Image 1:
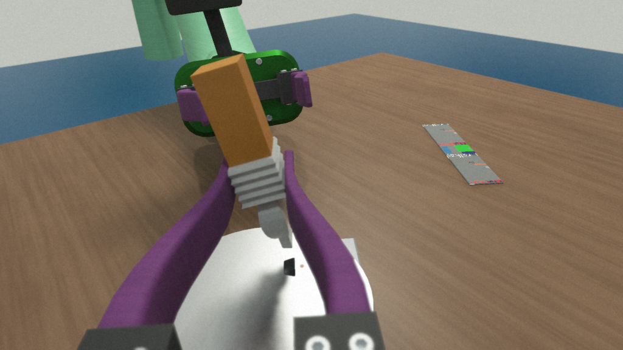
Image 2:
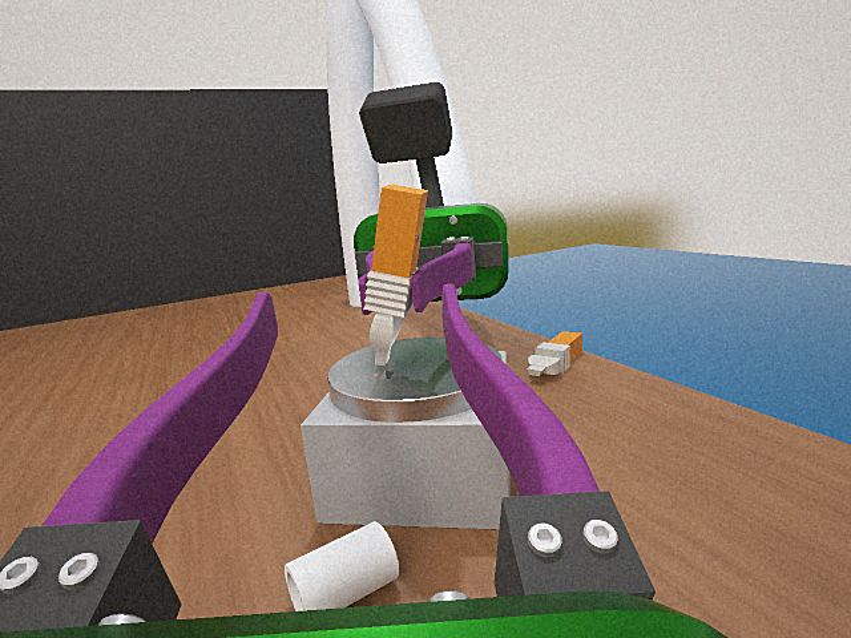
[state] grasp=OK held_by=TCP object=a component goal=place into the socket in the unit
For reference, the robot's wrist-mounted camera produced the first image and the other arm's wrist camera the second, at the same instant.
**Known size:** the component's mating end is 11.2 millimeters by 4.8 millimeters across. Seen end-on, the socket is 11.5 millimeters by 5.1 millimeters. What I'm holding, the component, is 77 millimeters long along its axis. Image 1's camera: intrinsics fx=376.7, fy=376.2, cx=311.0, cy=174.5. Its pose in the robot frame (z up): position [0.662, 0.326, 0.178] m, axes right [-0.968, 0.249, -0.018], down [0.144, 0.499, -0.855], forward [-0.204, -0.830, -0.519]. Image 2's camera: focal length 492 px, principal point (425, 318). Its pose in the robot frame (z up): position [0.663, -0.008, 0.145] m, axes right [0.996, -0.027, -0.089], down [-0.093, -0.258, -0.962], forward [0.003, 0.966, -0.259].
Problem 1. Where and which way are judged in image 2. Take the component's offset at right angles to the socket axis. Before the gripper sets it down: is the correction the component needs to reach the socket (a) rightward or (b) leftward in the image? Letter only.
a
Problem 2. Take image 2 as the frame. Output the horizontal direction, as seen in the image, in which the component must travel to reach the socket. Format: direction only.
right
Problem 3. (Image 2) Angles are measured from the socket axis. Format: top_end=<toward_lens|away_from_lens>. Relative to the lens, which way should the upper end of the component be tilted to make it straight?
top_end=away_from_lens
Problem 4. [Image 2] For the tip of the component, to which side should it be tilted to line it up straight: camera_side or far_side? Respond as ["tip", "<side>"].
["tip", "camera_side"]
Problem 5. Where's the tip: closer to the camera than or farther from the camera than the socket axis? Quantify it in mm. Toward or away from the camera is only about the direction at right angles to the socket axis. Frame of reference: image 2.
5 mm closer
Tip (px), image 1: (287, 241)
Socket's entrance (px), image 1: (289, 266)
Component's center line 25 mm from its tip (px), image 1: (268, 193)
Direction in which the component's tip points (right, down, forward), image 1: [0.27, 0.85, 0.45]
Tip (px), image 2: (382, 360)
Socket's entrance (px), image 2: (387, 375)
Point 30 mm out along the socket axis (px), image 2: (379, 313)
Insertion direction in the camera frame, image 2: [0.09, 0.96, 0.26]
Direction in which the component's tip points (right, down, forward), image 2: [-0.15, 0.92, 0.36]
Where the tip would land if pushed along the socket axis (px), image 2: (384, 379)
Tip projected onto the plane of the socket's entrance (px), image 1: (288, 257)
